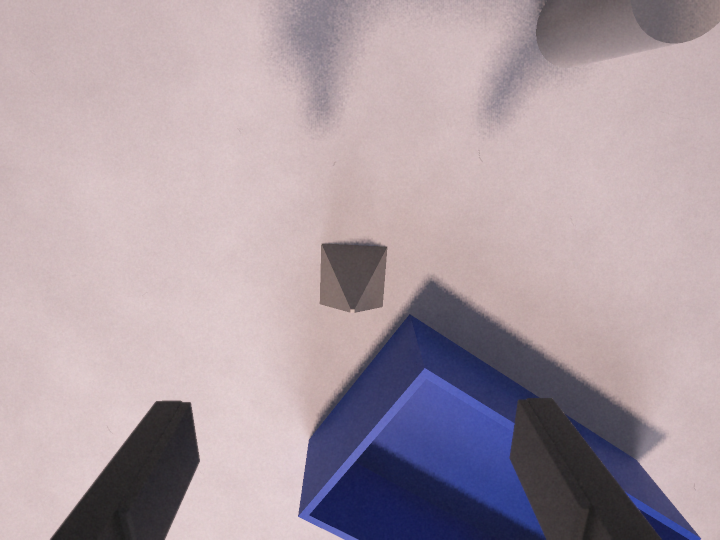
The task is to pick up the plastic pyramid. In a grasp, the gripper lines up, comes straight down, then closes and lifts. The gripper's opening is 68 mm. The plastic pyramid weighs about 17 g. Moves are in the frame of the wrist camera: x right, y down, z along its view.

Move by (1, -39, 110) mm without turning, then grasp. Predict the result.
The fingers miss it, and close on air.

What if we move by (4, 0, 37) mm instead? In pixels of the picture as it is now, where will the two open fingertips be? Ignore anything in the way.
(255, 384) and (481, 383)

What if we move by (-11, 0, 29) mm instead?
(195, 392) and (435, 390)

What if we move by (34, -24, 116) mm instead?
(358, 292) and (498, 291)

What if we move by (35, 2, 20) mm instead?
(360, 410) and (619, 408)

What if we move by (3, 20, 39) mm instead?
(254, 449) and (476, 447)

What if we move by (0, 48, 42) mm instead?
(247, 535) and (465, 533)
